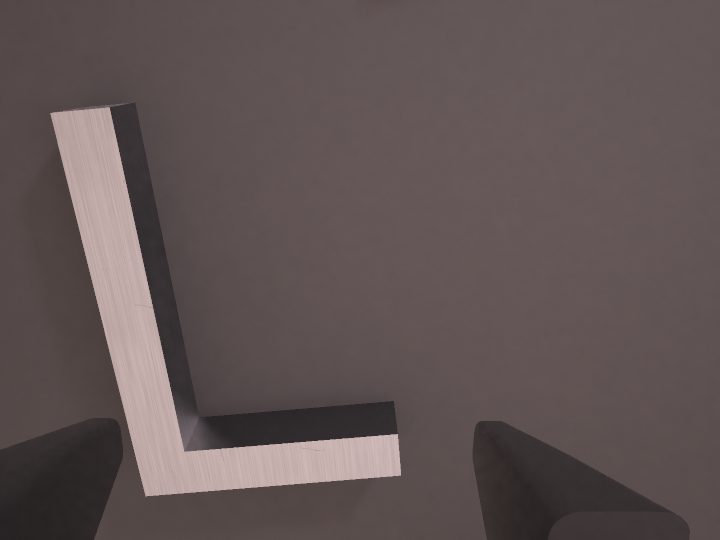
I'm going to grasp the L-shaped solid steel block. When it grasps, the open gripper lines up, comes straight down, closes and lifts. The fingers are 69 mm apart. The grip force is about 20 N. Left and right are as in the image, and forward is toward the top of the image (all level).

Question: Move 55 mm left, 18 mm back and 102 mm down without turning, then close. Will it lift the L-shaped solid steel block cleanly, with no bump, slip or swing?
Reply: Yes.

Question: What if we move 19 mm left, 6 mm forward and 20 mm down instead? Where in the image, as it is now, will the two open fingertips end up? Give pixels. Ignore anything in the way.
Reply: [67, 363] and [375, 366]

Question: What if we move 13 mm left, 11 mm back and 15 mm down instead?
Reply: [95, 443] and [402, 445]

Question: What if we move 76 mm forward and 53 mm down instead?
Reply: [161, 35] and [451, 40]

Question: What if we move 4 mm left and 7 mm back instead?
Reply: [106, 468] and [451, 470]
